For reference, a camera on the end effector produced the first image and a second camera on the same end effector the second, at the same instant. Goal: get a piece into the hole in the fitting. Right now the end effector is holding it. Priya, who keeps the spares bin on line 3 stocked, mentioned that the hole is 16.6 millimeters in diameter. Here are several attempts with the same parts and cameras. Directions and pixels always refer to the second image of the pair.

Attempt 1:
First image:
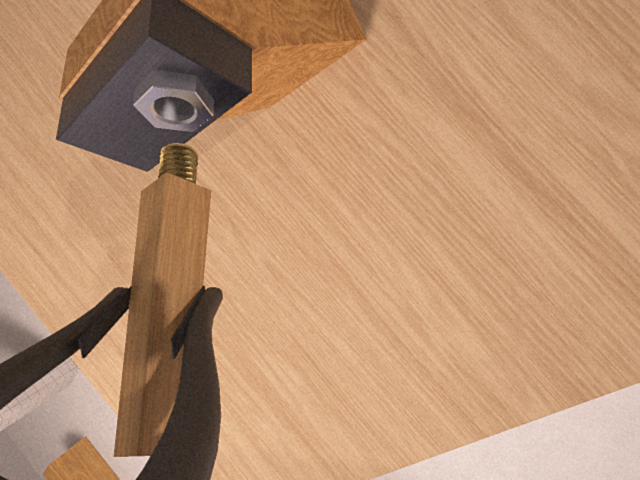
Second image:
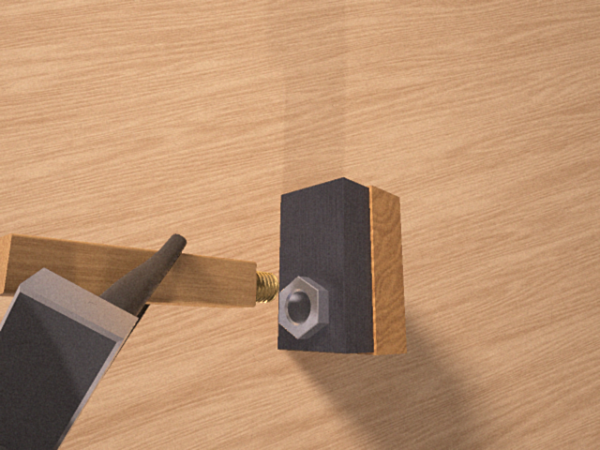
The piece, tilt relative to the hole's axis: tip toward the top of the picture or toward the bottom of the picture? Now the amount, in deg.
Up, 1 deg

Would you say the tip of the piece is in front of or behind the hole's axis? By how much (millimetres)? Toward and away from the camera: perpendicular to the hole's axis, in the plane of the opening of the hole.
Behind, 10.3 mm

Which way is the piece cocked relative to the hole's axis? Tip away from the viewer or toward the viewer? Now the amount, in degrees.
Away, 2 deg

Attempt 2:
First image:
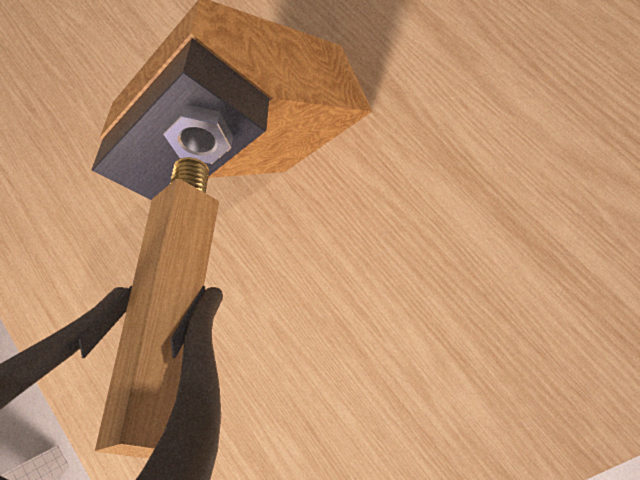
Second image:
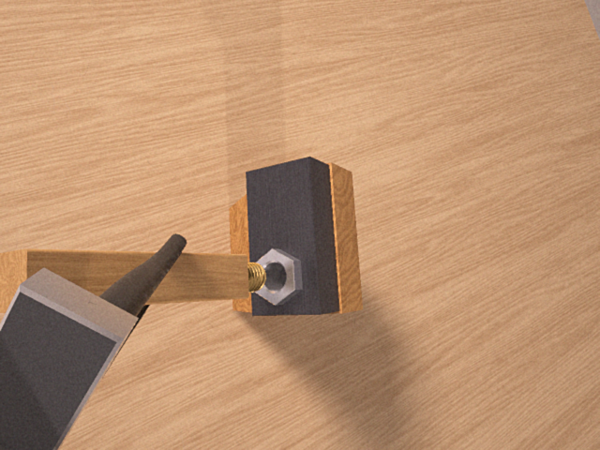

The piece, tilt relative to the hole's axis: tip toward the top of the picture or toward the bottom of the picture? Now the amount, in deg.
0 deg

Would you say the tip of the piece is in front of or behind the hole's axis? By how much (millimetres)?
0.0 mm

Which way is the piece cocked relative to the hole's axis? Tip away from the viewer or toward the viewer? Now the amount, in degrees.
0 deg

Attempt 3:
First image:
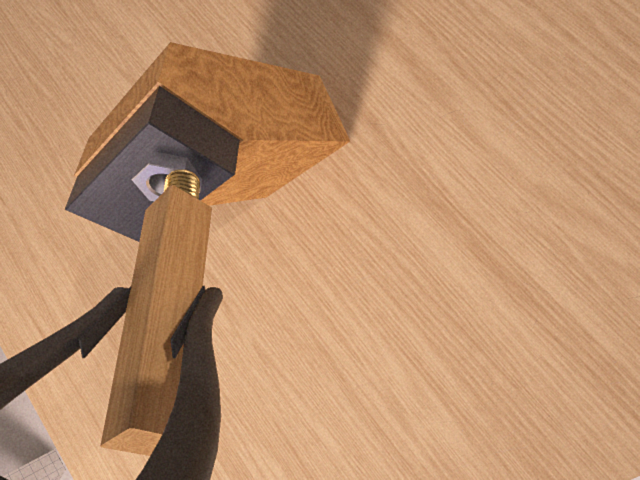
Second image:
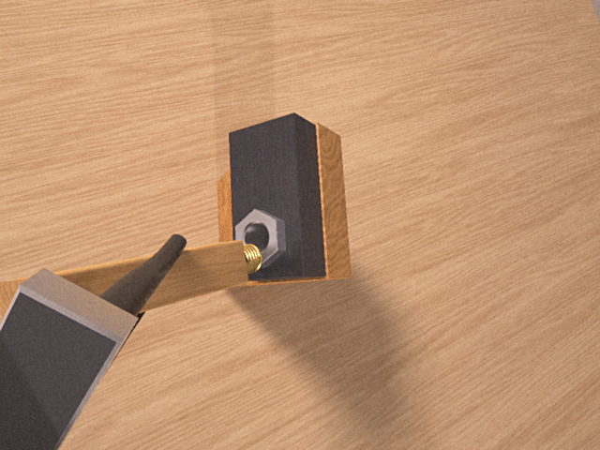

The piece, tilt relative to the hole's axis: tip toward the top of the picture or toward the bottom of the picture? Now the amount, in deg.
Up, 9 deg

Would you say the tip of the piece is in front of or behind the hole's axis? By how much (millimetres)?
Behind, 1.3 mm

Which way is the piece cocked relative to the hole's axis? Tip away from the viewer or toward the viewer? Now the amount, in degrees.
Away, 4 deg

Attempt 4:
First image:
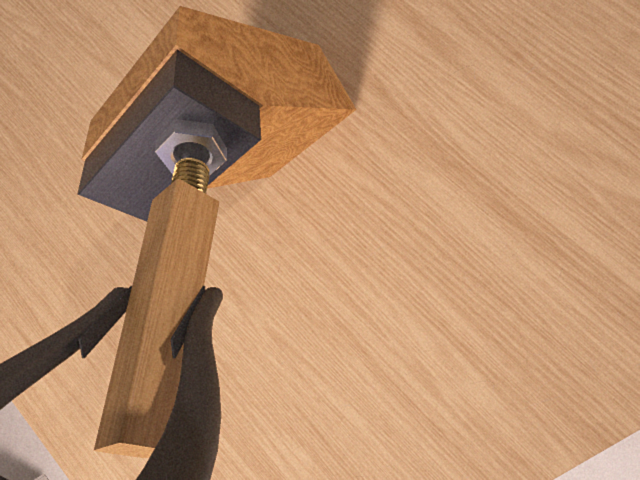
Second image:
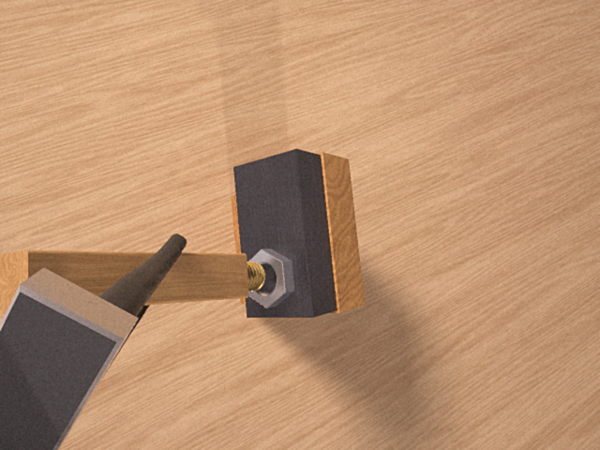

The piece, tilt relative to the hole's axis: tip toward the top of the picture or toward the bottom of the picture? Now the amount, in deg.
Down, 4 deg

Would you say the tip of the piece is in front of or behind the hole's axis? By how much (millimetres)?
Behind, 2.1 mm

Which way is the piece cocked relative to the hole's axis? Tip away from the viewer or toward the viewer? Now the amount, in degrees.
Away, 5 deg
